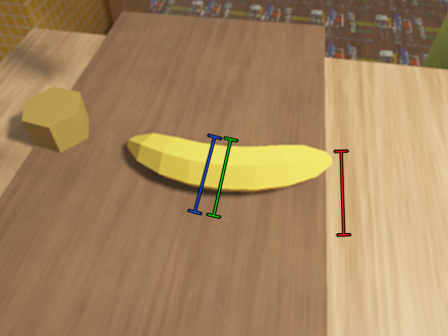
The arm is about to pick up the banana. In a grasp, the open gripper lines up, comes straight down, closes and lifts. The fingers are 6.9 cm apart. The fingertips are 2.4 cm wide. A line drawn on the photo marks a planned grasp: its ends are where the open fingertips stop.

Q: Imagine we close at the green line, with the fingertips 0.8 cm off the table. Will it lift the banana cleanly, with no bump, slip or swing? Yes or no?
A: Yes
